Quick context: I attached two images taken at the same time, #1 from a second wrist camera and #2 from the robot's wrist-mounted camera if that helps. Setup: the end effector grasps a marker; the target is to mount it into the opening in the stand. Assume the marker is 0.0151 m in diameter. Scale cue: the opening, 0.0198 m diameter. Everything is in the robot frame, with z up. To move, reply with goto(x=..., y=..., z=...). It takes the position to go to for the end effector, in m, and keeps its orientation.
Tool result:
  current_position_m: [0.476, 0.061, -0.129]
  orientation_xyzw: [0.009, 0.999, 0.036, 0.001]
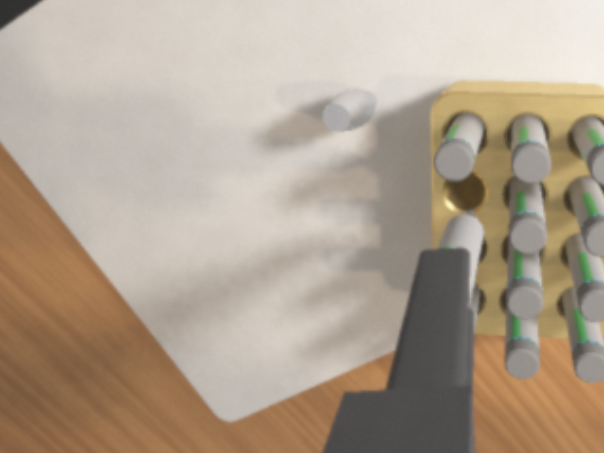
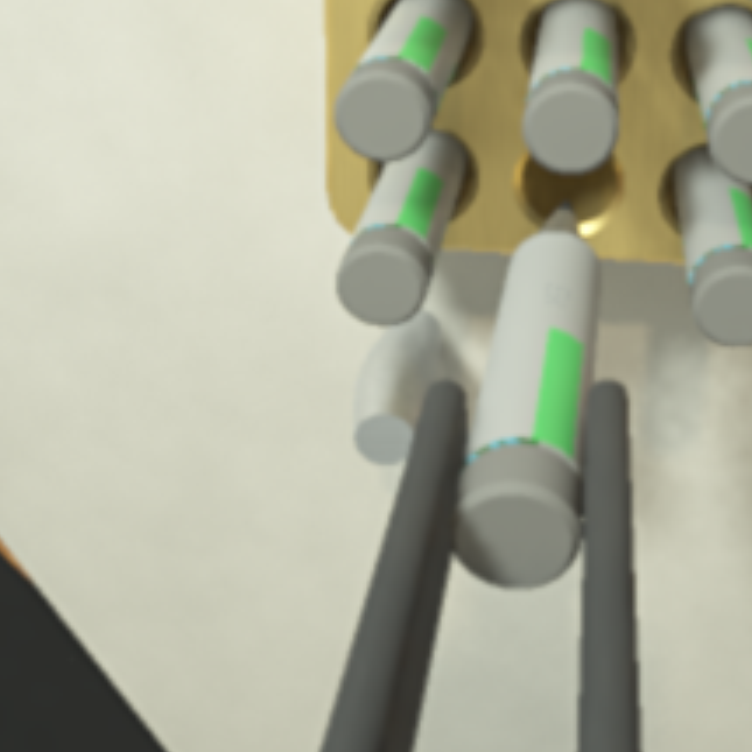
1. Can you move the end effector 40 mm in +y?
goto(x=0.476, y=0.101, z=-0.129)
